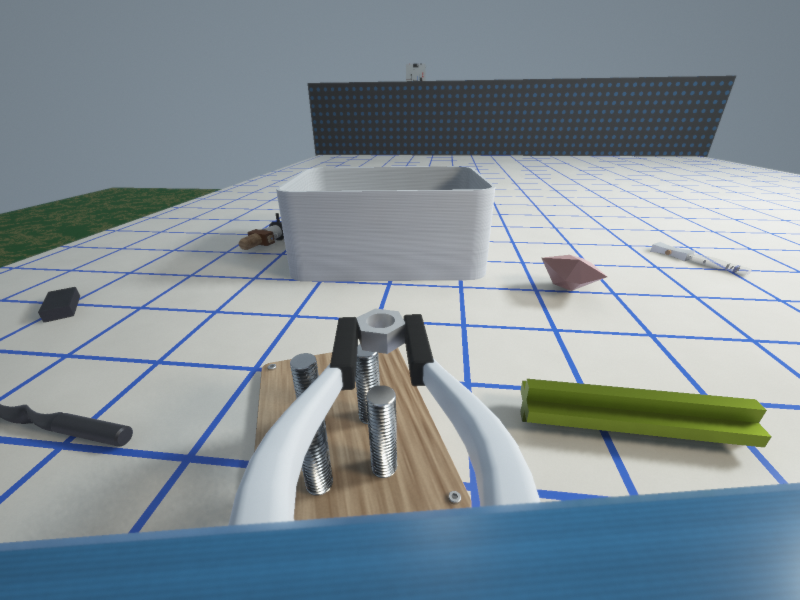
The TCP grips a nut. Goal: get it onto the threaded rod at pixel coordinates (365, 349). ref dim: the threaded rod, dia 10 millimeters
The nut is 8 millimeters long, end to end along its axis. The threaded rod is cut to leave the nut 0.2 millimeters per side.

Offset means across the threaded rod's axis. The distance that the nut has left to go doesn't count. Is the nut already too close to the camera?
Yes
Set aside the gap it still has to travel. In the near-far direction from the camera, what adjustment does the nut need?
Move it farther from the camera.
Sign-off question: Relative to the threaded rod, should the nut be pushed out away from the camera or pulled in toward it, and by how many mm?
Out away from the camera, 6 mm
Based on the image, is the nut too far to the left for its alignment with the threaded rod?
No
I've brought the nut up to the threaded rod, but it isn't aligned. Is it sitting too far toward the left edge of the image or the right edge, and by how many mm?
The right edge, 6 mm
